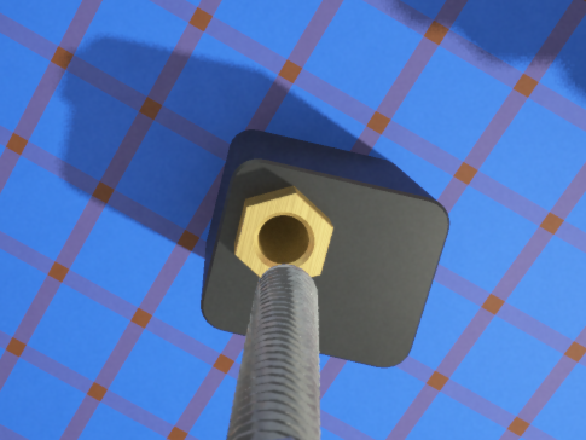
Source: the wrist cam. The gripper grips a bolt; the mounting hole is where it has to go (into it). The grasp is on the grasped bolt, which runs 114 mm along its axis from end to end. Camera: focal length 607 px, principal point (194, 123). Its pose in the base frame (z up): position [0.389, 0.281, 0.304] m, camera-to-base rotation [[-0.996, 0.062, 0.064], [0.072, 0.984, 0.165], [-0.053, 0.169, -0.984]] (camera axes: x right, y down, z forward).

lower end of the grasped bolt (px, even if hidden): (286, 291)
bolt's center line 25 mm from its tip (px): (283, 329)
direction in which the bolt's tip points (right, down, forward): [0.18, -0.16, 0.97]
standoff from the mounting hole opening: 46 mm
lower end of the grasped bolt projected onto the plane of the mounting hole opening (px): (275, 241)
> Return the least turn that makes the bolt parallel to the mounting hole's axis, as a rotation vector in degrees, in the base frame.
[-1, -8, 0]
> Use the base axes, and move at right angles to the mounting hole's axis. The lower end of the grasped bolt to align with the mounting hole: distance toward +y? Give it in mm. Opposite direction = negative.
0
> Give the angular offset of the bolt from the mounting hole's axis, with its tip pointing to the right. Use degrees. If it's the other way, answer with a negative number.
+7
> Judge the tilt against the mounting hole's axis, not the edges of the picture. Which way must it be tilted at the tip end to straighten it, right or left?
left
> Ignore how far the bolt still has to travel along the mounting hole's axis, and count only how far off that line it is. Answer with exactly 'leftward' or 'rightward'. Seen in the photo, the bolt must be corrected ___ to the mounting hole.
rightward
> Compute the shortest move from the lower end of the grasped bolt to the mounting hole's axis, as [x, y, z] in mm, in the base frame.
[-3.3, 0.3, 0.0]
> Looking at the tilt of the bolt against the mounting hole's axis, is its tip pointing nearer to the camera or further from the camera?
further
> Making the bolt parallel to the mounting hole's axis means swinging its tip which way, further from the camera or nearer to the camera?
nearer
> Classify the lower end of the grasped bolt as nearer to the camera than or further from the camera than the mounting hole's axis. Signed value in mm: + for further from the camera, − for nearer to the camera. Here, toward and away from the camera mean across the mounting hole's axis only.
-1
